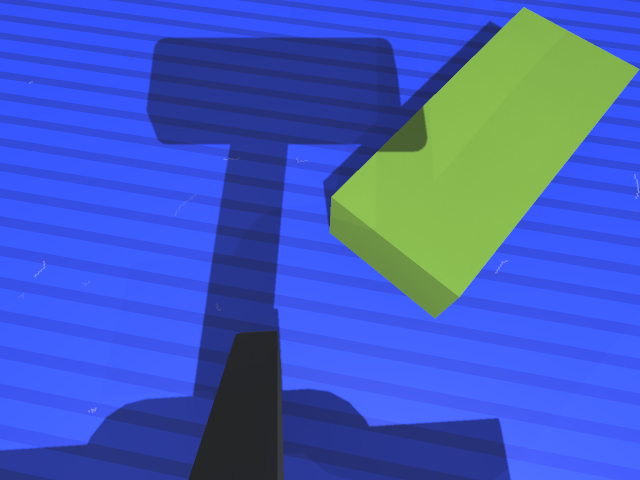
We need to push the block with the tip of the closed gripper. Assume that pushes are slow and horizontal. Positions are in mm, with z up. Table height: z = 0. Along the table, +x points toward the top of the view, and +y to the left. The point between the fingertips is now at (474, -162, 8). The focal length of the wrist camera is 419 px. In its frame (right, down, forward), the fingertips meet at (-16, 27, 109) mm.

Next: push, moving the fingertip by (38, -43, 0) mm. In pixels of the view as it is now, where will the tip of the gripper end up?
(412, 213)

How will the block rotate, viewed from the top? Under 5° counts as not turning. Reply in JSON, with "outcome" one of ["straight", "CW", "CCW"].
{"outcome": "straight"}

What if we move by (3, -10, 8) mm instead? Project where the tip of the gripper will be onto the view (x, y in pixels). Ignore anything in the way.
(296, 323)

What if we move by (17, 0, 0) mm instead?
(262, 278)

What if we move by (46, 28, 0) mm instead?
(176, 188)

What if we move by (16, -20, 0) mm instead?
(336, 285)

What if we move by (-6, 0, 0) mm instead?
(257, 367)
